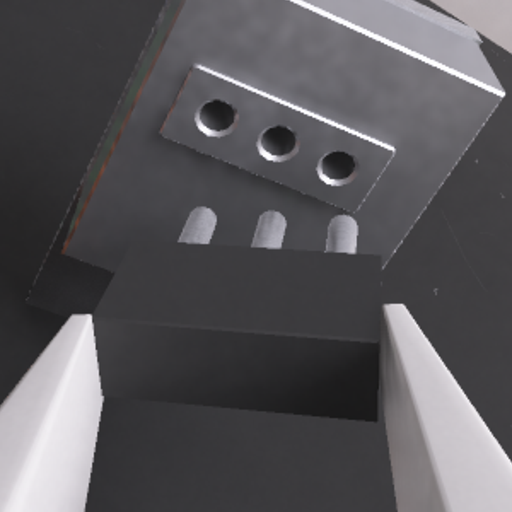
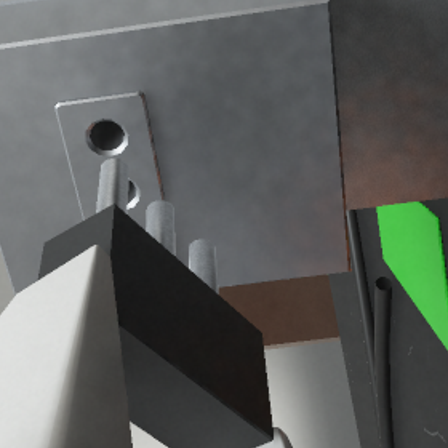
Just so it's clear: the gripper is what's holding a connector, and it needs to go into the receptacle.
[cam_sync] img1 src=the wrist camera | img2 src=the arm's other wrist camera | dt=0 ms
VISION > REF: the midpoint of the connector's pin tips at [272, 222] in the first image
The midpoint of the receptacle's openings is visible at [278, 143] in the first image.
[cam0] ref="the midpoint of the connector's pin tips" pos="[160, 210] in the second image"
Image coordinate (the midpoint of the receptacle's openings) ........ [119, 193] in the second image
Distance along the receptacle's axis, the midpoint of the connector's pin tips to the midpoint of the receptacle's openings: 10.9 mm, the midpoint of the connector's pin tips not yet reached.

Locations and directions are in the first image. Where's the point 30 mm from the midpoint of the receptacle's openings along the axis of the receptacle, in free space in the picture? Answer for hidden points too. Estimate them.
[282, 258]

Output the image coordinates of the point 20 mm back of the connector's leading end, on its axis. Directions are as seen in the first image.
[252, 298]

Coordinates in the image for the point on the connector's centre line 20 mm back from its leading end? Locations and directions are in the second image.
[159, 309]

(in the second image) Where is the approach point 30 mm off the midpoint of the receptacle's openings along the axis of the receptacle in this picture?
[104, 309]

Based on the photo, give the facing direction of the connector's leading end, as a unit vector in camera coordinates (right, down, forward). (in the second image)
[-0.02, -0.58, 0.82]

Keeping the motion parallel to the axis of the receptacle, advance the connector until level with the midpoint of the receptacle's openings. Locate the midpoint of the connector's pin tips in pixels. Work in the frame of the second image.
[162, 174]

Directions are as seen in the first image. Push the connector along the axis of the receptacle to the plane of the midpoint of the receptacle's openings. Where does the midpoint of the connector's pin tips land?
[271, 184]

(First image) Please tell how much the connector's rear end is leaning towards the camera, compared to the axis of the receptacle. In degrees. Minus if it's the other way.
5.6

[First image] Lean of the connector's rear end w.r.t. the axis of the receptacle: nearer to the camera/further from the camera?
nearer

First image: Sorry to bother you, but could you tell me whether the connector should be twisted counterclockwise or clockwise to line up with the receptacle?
Clockwise

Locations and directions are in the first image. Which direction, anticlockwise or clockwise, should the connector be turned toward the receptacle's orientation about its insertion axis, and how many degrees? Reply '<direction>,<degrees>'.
clockwise,28.1

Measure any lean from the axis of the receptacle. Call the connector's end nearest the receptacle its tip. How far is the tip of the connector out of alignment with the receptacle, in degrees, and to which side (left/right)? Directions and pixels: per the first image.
8.9 degrees, right

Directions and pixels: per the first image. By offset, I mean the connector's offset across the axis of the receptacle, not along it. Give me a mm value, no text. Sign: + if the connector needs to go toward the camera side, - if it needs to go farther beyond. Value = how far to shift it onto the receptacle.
9

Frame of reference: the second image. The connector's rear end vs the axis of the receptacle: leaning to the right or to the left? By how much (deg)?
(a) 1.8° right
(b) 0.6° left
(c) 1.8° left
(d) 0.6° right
a

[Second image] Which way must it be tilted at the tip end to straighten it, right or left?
right

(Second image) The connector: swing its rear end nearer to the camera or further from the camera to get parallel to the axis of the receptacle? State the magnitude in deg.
10.3° nearer

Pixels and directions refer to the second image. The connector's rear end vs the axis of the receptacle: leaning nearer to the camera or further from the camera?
further
